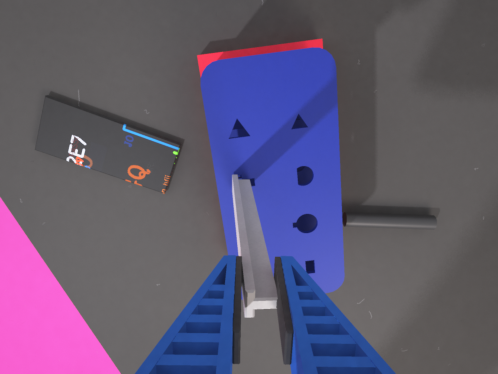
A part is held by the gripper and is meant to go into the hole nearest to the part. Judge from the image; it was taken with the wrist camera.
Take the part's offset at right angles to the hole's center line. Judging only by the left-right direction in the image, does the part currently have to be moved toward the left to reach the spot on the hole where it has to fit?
No

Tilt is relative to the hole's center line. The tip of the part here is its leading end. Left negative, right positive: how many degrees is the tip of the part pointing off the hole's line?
-3°

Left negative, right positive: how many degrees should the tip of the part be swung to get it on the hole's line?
3°

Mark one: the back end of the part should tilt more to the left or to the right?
left

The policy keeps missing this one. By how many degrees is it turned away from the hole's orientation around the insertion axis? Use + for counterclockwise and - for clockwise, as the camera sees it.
-8°
